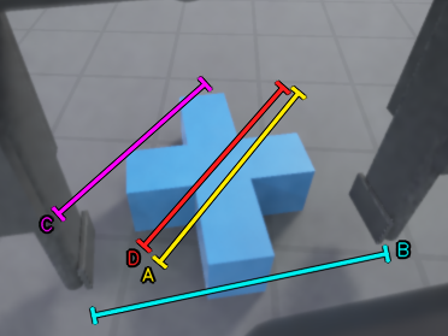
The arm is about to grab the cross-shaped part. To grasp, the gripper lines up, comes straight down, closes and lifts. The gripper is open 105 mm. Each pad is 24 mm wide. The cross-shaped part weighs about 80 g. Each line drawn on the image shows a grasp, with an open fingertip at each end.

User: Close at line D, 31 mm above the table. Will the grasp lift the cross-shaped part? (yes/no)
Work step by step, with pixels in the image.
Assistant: Open fingertips: (143, 245) and (282, 87)
Way in: clear.
Between the pads: nothing. They close 3 mm short of it.
Answer: no
